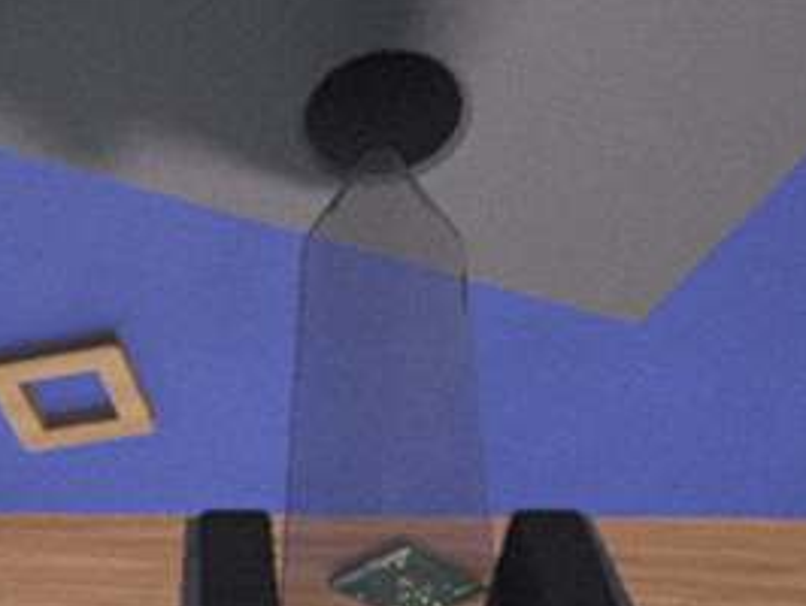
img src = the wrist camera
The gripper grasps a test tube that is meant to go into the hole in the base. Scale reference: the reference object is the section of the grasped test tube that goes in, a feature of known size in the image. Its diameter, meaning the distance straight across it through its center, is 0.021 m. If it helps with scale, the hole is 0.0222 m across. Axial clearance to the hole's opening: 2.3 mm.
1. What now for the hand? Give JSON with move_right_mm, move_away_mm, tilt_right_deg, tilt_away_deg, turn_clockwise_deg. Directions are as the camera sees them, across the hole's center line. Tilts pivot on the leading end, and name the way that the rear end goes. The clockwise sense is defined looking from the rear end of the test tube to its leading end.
{"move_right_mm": 1.9, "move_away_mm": -5.3, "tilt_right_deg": 8, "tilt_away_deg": 1, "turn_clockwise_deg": 0}
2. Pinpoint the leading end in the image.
[380, 162]
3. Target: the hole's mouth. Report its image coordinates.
[384, 120]
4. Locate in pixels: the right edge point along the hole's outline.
[464, 100]
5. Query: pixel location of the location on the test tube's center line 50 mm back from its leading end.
[385, 467]
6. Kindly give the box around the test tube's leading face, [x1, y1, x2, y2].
[361, 148, 399, 175]
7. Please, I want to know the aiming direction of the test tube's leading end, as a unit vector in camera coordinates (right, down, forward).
[0.14, -0.68, 0.72]
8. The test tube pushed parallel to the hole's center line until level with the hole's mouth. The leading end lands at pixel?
[378, 151]
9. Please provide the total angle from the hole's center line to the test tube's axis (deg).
8.1°
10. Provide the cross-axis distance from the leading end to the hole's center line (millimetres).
5.6 mm
